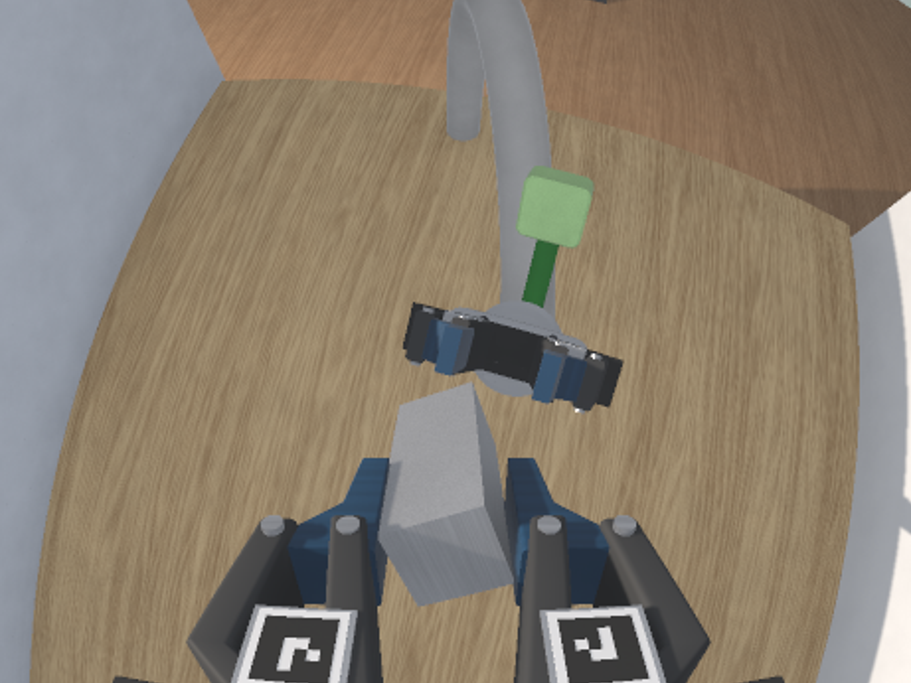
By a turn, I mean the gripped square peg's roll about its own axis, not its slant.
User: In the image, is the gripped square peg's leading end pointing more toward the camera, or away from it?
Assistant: Away

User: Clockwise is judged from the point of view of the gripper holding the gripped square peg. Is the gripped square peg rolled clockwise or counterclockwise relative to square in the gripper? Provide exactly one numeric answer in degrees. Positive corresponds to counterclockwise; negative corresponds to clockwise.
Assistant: 20

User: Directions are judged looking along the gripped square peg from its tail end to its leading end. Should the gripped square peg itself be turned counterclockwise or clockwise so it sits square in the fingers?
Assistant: Clockwise

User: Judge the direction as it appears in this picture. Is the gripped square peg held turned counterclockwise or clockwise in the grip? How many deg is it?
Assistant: Counterclockwise, 20°

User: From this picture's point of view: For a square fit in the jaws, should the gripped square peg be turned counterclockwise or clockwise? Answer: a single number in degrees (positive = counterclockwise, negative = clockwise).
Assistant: -20
